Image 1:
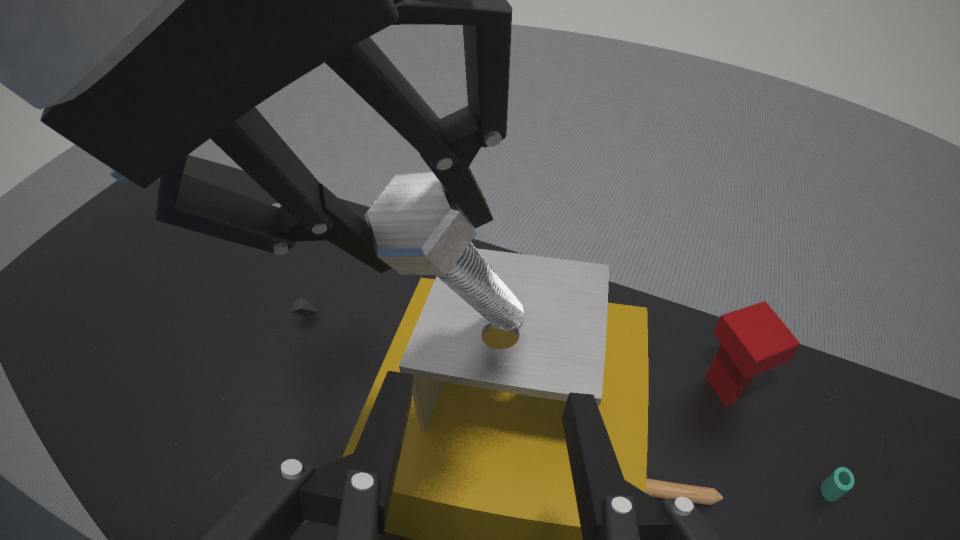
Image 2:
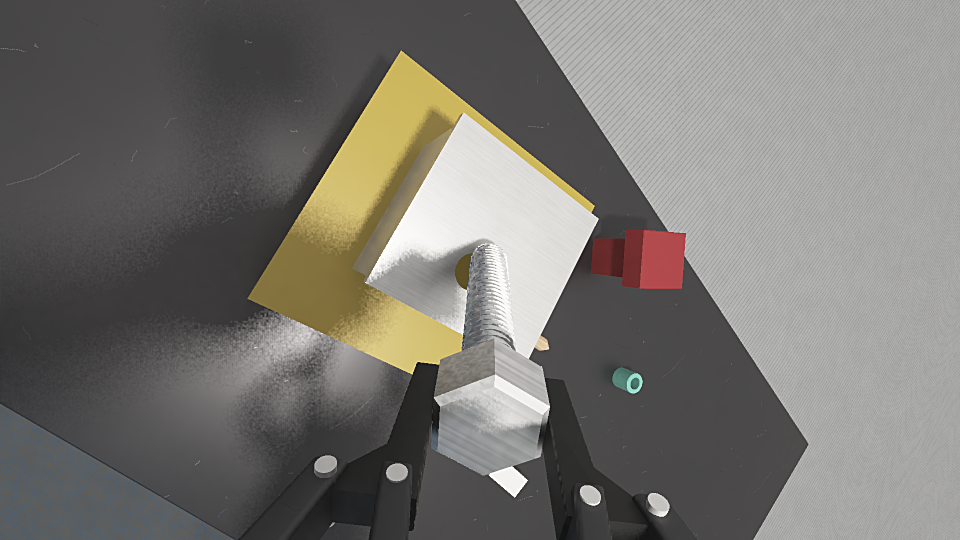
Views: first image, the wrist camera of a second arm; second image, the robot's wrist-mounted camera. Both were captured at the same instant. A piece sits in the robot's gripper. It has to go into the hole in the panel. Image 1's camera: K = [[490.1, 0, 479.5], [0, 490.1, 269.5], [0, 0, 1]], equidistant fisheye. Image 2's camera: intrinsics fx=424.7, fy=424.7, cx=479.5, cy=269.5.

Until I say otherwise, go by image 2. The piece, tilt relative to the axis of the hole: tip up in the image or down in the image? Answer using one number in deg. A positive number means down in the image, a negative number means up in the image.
-22
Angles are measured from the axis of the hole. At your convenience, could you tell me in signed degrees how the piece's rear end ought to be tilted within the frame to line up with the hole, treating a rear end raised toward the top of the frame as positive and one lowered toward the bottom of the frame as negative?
+22°
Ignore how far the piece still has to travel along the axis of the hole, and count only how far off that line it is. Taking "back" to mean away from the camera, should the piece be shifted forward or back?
forward
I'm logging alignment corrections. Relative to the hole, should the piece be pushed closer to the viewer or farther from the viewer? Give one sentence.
It should be pushed closer to the viewer.
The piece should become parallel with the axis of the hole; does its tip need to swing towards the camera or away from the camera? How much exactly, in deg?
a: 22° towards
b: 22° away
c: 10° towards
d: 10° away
a
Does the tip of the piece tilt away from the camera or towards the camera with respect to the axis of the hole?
Away
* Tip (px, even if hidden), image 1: (507, 314)
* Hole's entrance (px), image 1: (500, 334)
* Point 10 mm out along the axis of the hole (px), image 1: (500, 322)
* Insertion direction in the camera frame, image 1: [0.03, 0.75, 0.66]
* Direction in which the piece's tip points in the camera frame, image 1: [0.31, 0.35, 0.89]
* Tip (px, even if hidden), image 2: (488, 259)
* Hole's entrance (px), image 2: (472, 272)
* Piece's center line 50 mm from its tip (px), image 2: (488, 301)
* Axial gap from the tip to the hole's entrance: 6.8 mm
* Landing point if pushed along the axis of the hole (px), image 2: (483, 258)
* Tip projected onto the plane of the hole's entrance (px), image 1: (506, 322)
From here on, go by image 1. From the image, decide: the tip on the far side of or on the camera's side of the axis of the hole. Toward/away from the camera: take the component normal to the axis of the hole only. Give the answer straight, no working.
Far side
